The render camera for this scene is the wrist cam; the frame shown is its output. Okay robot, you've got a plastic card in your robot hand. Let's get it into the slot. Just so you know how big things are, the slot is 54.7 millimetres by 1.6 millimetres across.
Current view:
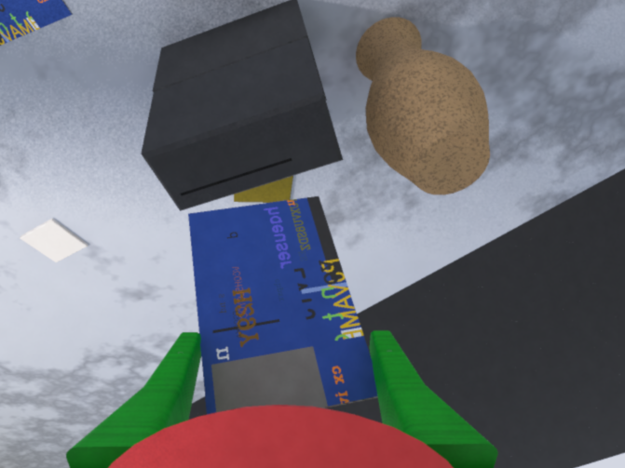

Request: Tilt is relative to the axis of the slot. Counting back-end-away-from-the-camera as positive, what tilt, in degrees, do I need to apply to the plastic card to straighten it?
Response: -6 degrees
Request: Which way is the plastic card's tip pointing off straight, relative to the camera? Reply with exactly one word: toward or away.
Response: toward
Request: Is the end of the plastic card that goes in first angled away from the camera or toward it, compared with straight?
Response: toward
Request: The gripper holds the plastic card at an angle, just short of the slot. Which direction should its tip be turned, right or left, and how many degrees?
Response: Right, 6 degrees
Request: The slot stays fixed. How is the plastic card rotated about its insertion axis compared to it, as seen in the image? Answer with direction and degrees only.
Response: clockwise 18 degrees
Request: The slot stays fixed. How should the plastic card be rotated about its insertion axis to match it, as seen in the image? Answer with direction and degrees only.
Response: counterclockwise 18 degrees
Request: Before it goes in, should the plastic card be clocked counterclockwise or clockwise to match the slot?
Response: counterclockwise
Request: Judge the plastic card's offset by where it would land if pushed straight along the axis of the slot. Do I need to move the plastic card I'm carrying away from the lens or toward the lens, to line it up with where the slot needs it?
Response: I need to move it away from the lens.
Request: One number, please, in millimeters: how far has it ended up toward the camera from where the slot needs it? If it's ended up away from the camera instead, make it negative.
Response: +6.6 mm
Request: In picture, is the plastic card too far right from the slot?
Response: Yes
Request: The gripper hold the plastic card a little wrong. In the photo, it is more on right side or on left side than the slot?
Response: Right side
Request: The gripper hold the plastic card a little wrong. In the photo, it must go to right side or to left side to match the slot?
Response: Left side
